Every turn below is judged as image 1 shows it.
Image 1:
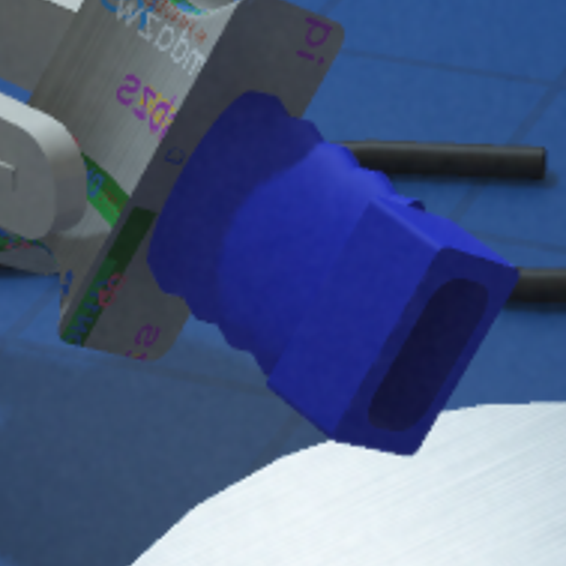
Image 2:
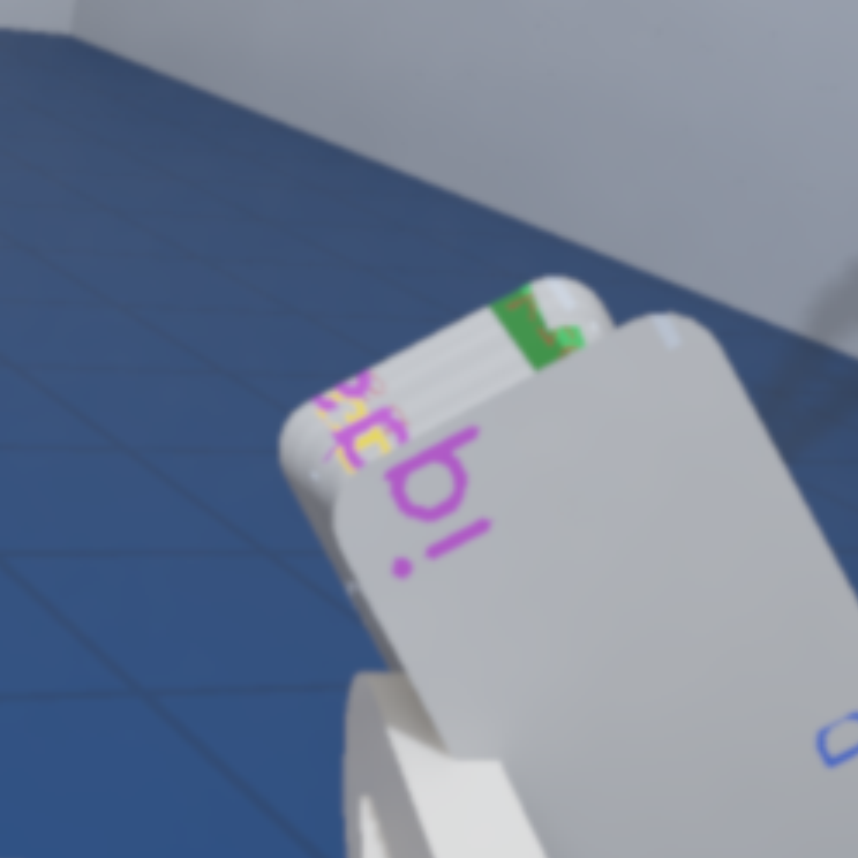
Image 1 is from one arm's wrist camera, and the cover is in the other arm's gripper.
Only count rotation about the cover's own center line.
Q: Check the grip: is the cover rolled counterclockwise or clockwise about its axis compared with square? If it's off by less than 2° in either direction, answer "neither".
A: clockwise
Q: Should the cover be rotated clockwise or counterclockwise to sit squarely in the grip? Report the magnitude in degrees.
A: 28° counterclockwise
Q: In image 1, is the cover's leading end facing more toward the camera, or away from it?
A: toward
